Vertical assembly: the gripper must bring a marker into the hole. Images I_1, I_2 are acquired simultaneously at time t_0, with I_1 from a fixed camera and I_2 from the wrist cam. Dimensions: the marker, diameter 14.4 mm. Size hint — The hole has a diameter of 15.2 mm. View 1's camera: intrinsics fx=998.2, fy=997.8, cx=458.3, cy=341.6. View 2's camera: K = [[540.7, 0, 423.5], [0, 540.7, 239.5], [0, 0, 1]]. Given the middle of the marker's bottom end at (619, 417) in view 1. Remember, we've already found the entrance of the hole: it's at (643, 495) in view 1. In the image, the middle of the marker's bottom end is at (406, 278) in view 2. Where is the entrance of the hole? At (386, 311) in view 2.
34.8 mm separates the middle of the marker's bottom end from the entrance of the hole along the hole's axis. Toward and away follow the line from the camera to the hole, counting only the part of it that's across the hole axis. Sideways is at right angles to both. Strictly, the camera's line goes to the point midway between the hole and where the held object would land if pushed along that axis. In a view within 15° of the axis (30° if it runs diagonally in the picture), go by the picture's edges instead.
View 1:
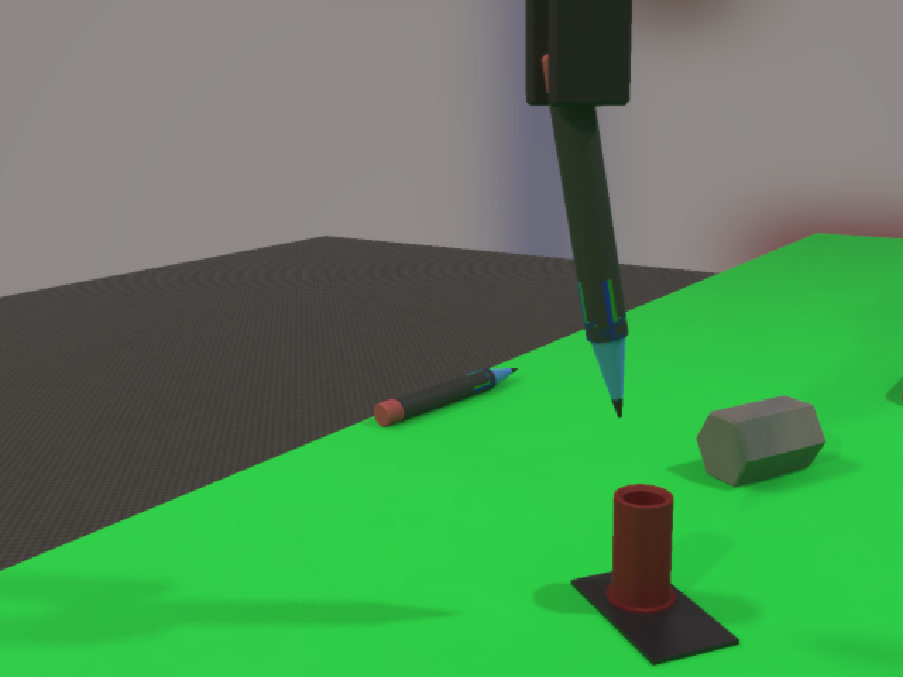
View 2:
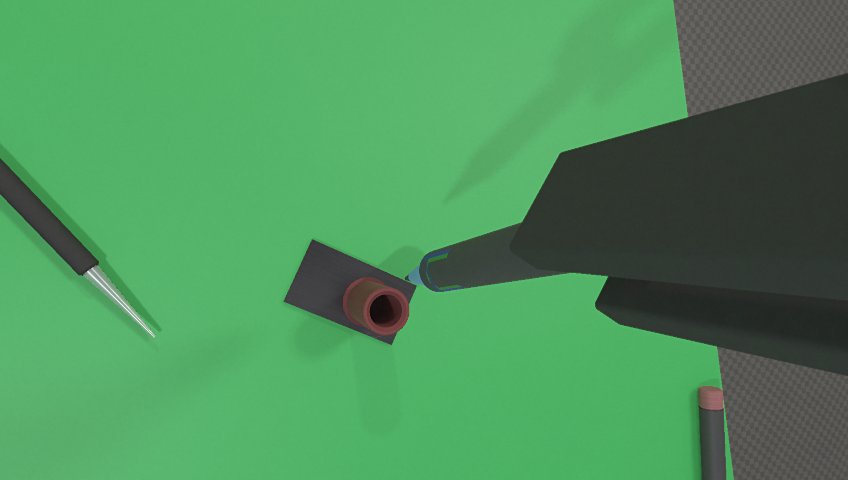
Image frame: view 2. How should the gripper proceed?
Tilt the marker's back end 10 degrees toward the bottom of the picture, pivoting on its leading end. Shift the marker 16 mm toward the bottom of the picture and 7 mm to the far side. Then slide it straight in.
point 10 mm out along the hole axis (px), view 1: (644, 469)
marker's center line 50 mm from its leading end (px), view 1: (598, 278)
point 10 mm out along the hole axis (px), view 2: (392, 314)
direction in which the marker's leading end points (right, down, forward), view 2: [-0.39, 0.15, 0.91]
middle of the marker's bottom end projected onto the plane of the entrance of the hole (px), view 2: (384, 273)
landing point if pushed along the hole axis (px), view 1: (618, 510)
